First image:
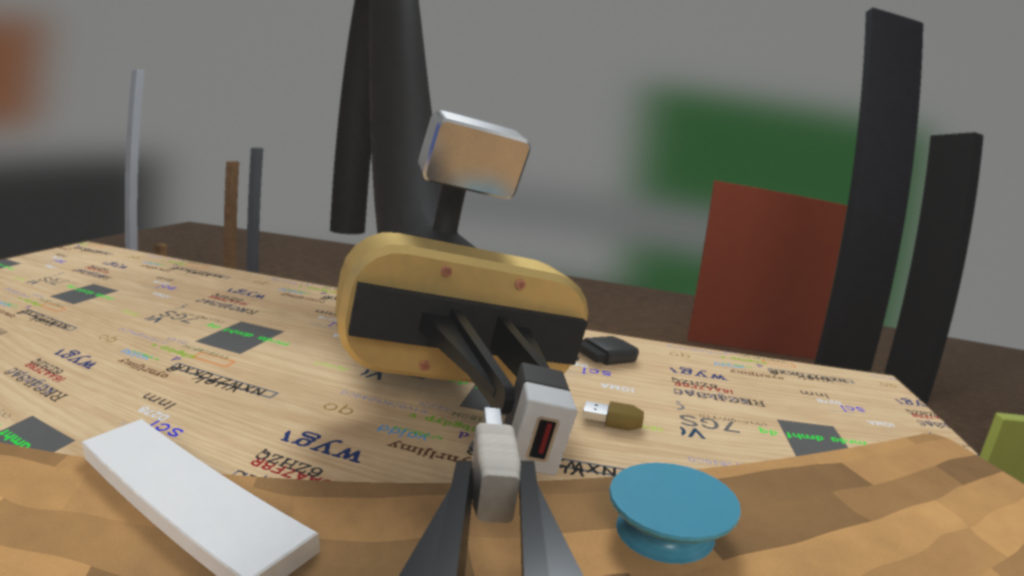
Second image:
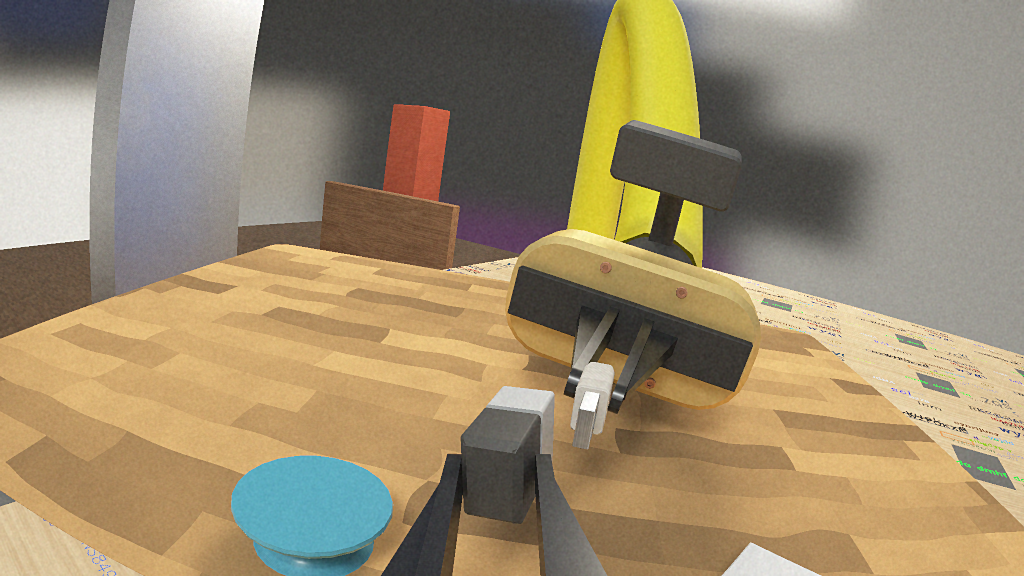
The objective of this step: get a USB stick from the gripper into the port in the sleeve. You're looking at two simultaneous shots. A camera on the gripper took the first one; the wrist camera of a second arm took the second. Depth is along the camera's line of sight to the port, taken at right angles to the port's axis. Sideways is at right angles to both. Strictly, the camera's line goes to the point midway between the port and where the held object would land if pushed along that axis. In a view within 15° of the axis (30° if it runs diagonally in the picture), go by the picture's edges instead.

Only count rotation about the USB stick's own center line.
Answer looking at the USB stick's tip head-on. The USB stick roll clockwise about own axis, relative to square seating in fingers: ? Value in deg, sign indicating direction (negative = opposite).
-7.7

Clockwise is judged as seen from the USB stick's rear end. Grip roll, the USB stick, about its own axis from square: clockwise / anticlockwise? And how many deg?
Clockwise, 7.7°

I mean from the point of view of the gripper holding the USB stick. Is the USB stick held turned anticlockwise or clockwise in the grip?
Clockwise

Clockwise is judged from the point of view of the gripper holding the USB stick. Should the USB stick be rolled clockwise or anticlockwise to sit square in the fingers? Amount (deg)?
Anticlockwise, 7.7°
